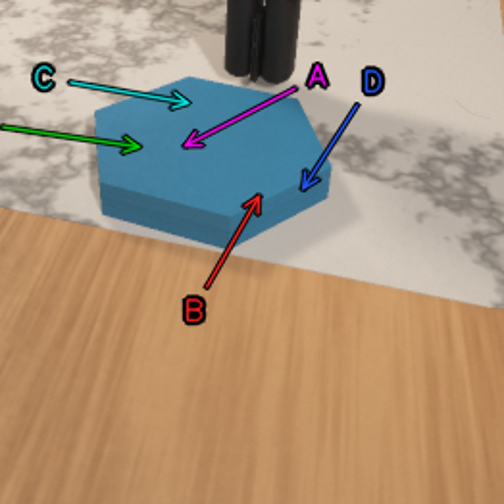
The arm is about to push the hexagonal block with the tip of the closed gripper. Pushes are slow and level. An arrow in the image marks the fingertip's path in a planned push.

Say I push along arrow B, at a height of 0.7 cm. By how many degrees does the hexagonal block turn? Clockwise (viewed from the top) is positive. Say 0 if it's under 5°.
-18
